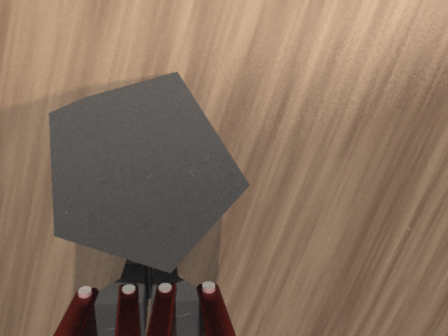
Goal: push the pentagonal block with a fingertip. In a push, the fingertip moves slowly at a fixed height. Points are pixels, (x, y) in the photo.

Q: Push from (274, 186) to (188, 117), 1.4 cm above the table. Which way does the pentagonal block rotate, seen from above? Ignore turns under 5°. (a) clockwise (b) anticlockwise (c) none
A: b
